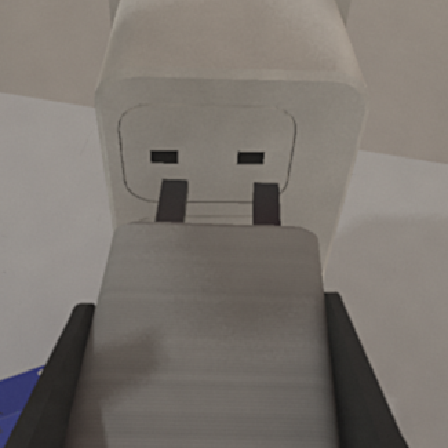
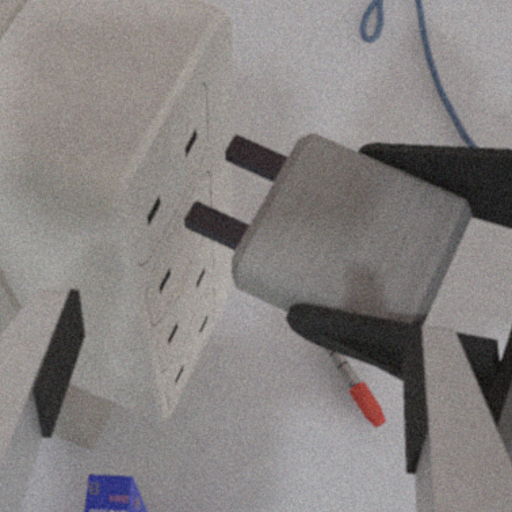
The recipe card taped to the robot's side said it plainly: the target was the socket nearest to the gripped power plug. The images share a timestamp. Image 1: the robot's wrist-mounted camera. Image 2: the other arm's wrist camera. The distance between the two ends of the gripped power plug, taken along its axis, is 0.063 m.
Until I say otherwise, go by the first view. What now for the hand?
Tilt the gripped power plug's rear end 4° right, pivoting on its tip. Move the gripped power plug 3.2 mm left and 0.9 mm towards the camera. Then slide it straight in.

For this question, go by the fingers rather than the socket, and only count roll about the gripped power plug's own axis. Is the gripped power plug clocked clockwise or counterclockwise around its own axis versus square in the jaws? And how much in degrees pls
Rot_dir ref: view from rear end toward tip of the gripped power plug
Clockwise, 2°
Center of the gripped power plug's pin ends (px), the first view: [220, 184]
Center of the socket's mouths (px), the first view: [207, 157]
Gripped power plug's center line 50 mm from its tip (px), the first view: [206, 400]
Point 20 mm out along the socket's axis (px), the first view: [207, 219]
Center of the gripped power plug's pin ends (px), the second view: [209, 179]
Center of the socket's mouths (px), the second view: [172, 176]
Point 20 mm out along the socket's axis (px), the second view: [245, 203]
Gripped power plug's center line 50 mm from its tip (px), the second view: [390, 261]
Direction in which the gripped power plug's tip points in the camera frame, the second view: [-0.90, -0.42, 0.14]
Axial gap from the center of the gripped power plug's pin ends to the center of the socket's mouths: 8.7 mm
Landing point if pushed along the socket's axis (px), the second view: [178, 167]
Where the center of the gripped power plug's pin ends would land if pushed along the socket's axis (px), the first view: [220, 159]

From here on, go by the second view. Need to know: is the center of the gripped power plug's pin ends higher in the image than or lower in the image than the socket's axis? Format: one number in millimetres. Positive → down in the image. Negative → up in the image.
-2.5

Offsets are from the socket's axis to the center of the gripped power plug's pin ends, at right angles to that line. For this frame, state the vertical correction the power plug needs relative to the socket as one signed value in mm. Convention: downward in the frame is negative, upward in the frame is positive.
-2.5 mm
